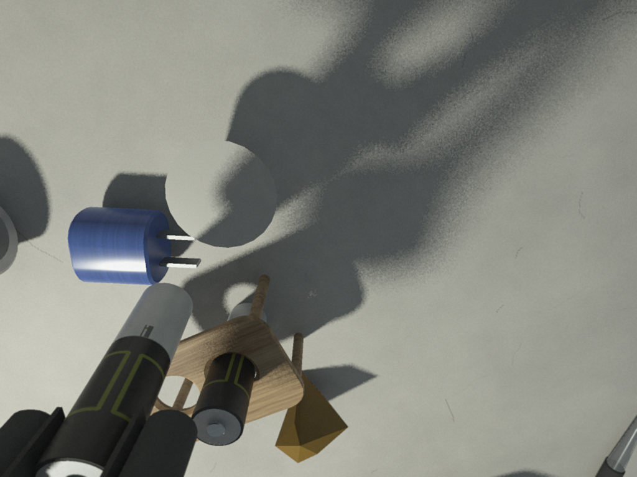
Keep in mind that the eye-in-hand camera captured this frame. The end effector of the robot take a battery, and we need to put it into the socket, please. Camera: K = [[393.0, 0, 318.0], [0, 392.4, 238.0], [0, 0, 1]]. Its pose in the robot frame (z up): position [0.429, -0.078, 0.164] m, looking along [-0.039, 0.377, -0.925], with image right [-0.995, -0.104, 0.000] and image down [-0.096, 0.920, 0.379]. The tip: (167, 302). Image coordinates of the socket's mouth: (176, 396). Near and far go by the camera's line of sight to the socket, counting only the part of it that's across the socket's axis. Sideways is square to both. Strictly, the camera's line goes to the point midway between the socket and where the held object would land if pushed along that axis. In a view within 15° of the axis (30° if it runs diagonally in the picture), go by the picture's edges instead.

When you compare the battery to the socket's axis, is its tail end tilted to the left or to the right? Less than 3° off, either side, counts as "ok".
Right

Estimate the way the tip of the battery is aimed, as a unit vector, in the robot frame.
[0.04, -0.09, -1.00]

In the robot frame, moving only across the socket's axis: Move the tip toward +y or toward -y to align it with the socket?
+y

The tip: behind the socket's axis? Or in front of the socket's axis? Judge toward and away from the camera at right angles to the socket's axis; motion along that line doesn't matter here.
In front

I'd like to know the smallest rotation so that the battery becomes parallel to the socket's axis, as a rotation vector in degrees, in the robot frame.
[5, 2, 0]

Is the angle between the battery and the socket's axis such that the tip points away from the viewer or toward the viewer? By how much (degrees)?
4° toward

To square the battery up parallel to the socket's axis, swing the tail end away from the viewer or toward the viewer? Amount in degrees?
4° toward
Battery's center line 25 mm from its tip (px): (142, 352)
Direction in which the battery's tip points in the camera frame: [-0.03, -0.46, 0.89]

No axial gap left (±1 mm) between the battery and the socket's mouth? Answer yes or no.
Yes
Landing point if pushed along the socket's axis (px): (168, 301)
